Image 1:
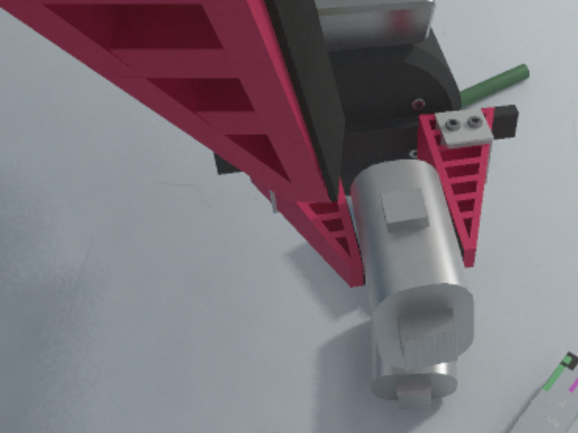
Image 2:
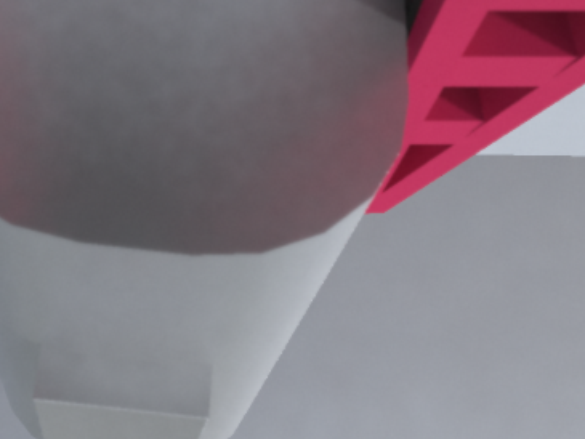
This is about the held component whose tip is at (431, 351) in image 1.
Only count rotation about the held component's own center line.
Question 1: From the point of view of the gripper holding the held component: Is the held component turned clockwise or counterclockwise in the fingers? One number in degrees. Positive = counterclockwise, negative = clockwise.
-5
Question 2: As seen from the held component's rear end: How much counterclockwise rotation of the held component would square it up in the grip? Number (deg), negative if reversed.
5
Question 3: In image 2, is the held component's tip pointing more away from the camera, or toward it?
Away
